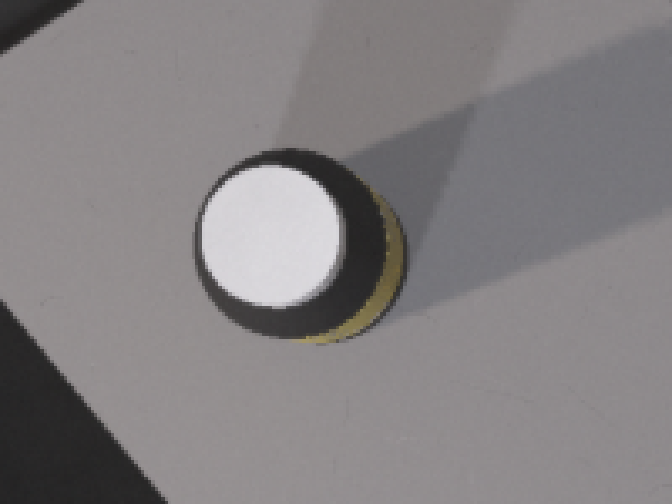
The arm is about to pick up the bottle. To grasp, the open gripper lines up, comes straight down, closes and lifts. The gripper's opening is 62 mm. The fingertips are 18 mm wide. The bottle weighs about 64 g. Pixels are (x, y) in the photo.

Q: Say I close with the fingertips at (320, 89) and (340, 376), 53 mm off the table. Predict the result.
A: It's held firmly, and lifts cleanly.
